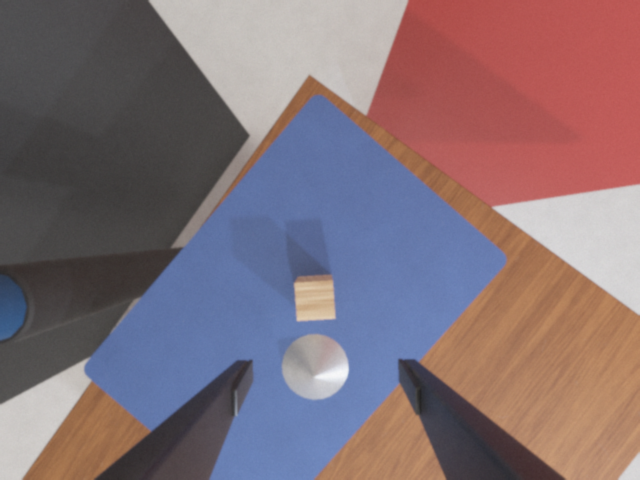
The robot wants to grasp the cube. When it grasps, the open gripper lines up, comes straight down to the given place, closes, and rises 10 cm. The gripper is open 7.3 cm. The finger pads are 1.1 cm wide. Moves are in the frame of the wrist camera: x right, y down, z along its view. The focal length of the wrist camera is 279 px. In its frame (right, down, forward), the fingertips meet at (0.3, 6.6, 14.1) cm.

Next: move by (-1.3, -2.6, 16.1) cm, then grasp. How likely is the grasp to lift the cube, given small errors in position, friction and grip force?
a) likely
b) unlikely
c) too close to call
c
